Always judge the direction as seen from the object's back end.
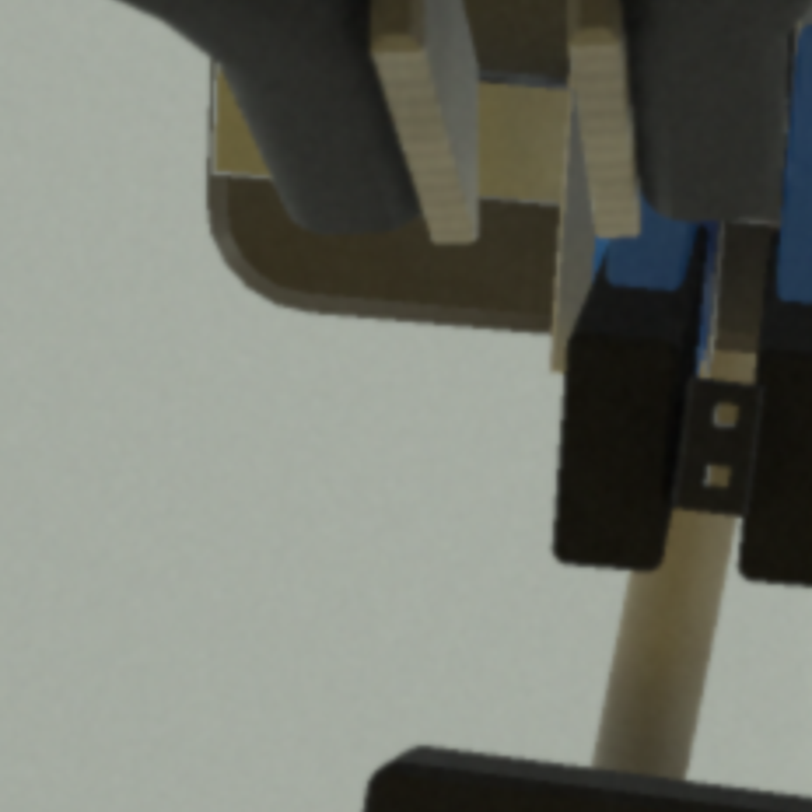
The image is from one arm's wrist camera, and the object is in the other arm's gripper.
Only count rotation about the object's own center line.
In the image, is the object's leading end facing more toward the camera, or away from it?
toward
